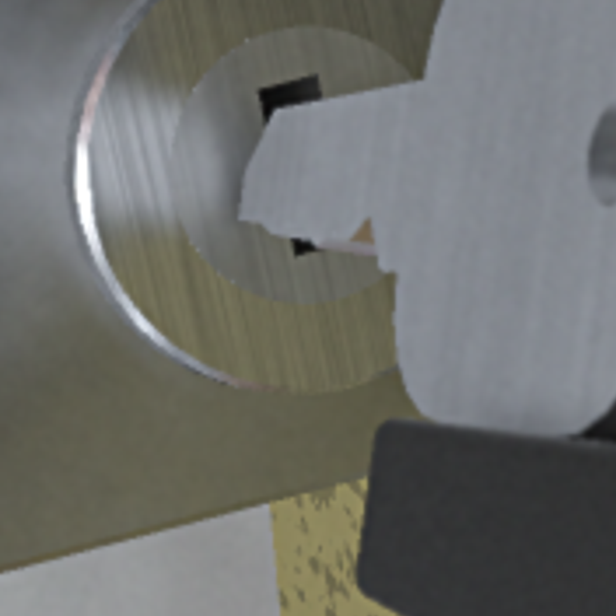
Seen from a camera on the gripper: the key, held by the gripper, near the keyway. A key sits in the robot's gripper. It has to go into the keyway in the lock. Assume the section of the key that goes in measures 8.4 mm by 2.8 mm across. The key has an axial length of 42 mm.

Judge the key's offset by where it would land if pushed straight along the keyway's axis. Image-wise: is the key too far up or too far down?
Too far down

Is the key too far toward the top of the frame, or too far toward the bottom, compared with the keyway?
Too far toward the bottom

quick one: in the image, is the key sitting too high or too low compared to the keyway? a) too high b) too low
b

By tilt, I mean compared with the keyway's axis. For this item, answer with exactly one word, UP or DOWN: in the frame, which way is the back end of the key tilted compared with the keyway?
UP

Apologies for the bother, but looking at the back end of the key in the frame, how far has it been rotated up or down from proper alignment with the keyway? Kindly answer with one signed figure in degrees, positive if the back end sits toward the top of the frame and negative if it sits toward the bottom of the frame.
+4°

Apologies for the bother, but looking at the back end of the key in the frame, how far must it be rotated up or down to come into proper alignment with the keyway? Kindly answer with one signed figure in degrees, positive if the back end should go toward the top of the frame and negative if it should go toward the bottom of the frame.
-4°

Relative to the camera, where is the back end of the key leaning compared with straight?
Toward the camera

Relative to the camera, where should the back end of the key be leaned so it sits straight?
Away from the camera

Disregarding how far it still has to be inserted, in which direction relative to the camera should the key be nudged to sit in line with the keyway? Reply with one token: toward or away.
away

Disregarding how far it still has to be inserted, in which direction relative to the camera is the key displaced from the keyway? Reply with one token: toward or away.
toward

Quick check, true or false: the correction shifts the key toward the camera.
False

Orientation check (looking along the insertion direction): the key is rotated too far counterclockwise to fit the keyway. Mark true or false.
False
